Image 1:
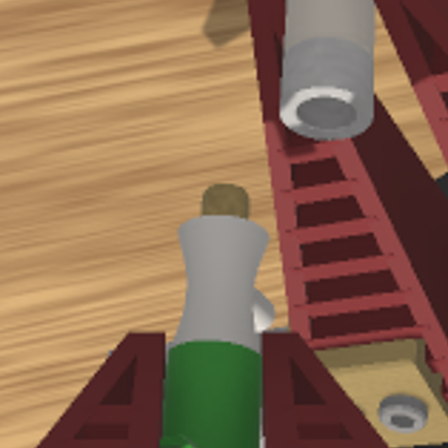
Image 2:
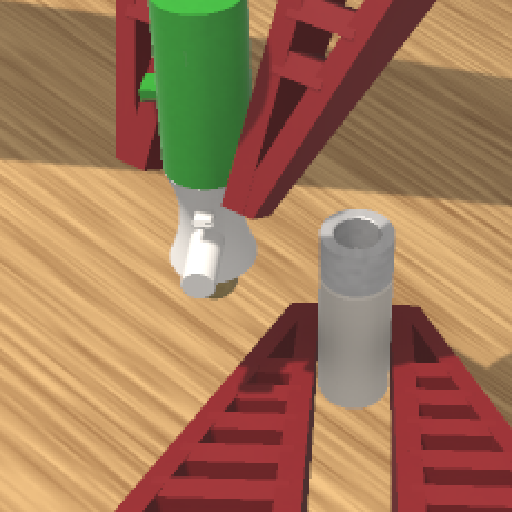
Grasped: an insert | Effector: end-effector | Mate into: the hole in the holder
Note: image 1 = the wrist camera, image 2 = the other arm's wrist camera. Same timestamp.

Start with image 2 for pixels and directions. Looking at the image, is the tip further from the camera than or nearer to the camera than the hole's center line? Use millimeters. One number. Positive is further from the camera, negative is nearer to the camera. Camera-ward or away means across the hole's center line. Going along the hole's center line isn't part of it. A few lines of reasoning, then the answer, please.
Image 2: tip at (216, 284), hole at (357, 232)
Image 1: tip at (226, 193), hole at (326, 114)
Let g be the gap along the axis, d the offset away from image 2's camera, and s the offset to the right in image 2
s ≈ -16.0 mm
In image 2 it looks -5.9 mm out along the axis: 0.77 g + 0.63 d + 0.05 s = -5.9
In image 1 it looks 8.6 mm out along the axis: 0.83 g - 0.48 d - 0.27 s = 8.6
Solving: g = 0.3 mm, d = -8.4 mm
=> -8.4
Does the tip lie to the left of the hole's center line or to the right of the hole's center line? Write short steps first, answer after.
Tip at (216, 284), hole at (357, 232)
Gap along the axis ≈ 0.3 mm
Pushed straight in, it lands at (216, 286)
Its miss has a component of 141.4 px to the left
Scale that way ≈ 8.86 px/mm
Offset = 141.4 / 8.86 = 16.0 mm
=> left
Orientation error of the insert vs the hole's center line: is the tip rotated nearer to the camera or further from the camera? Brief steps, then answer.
If it were straight, the insert would be seen about 48° from end-on
It's seen about 45° from end-on
Its rear end leans 48 - 45 = 3° nearer to the camera, so its tip points further from the camera
=> further
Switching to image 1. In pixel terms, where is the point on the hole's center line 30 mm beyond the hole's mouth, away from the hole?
(312, 429)
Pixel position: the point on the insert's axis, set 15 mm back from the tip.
(216, 335)
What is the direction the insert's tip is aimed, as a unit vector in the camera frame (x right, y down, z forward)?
[0.07, -0.77, 0.63]
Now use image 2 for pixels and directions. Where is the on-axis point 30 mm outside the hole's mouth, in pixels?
(363, 6)
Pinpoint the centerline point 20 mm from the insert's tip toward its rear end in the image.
(207, 138)
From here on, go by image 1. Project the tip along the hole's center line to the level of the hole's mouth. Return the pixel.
(226, 190)
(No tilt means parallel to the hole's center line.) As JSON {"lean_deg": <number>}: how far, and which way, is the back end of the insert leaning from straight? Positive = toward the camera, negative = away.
{"lean_deg": -3}
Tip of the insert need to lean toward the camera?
No
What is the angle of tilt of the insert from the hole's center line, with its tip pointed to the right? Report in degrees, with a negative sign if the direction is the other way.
-1
